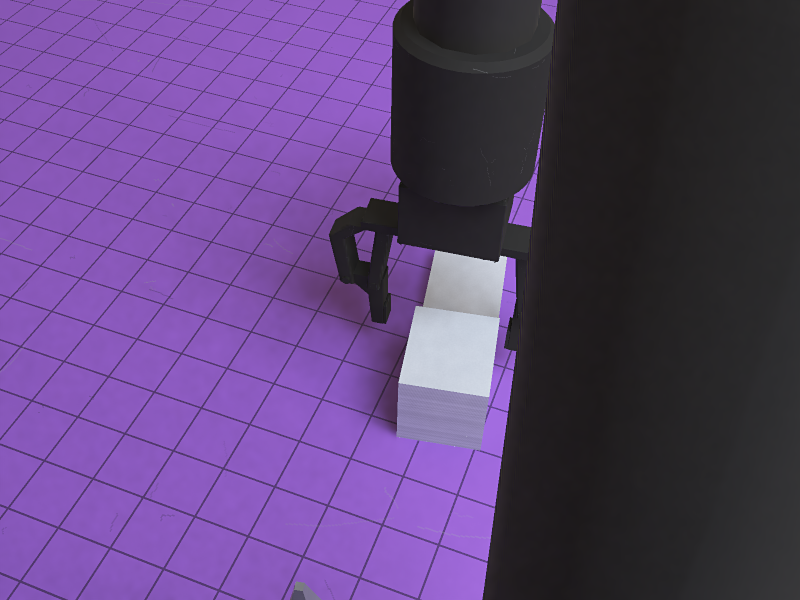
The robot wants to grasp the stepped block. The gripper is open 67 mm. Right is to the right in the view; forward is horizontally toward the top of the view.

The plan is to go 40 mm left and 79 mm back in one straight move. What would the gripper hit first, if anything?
The stepped block
